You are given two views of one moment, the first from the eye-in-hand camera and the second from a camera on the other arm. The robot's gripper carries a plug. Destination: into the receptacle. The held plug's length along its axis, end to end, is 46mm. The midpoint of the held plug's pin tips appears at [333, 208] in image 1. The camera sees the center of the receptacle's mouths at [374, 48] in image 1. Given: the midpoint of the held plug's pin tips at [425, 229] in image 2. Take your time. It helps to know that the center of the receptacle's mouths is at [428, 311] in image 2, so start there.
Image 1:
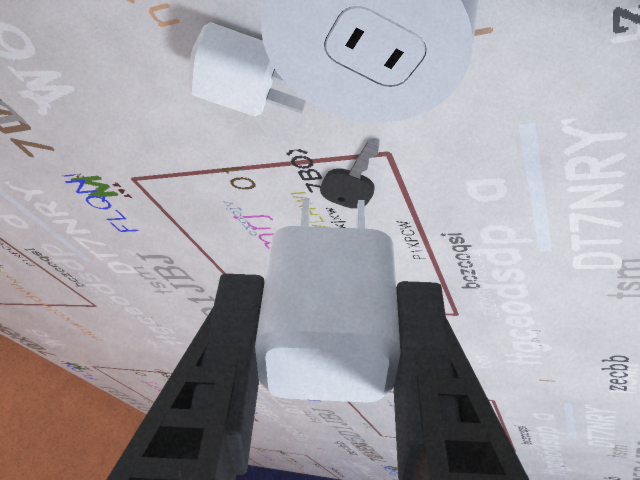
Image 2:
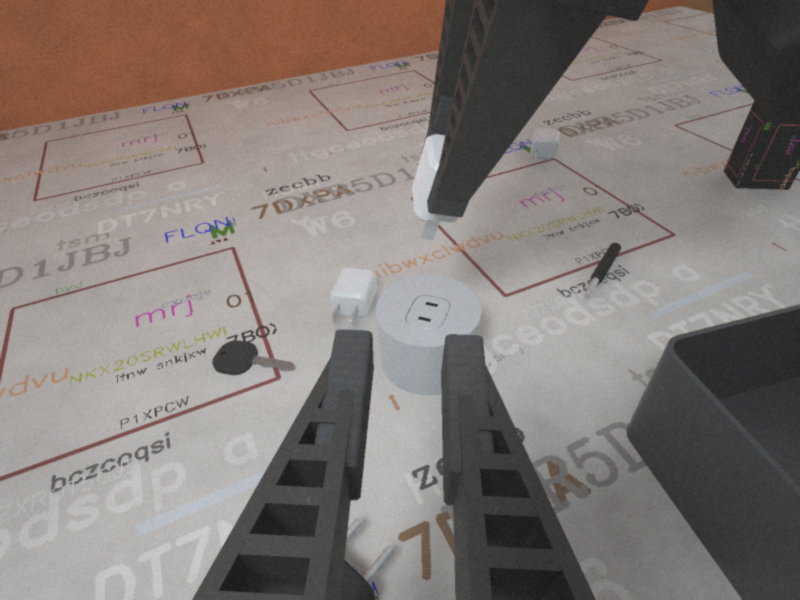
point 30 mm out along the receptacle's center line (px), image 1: [355, 126]
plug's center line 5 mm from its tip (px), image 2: [428, 222]
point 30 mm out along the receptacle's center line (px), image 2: [428, 270]
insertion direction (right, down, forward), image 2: [0.04, 0.74, 0.67]
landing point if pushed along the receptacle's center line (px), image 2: [426, 311]
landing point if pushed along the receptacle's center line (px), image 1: [372, 52]

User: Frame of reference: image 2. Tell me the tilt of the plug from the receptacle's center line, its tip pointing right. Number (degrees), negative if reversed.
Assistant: -14.6

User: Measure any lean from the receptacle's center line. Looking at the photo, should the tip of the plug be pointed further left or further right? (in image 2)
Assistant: It should be pointed further right.

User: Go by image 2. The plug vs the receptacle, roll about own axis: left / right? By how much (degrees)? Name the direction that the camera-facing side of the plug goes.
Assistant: 24.4 degrees right

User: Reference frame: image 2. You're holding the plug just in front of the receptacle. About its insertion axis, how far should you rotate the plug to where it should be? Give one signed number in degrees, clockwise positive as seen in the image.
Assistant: +24.4°

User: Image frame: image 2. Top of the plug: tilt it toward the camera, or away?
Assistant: Away

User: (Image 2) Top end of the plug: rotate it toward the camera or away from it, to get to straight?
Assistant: Away

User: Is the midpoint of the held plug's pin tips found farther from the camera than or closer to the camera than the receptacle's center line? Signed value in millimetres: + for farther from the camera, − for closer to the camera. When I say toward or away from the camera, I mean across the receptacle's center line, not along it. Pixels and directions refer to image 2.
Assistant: 0

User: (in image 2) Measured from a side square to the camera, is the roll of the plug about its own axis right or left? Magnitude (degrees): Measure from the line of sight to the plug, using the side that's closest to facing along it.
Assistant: 17.4 degrees right
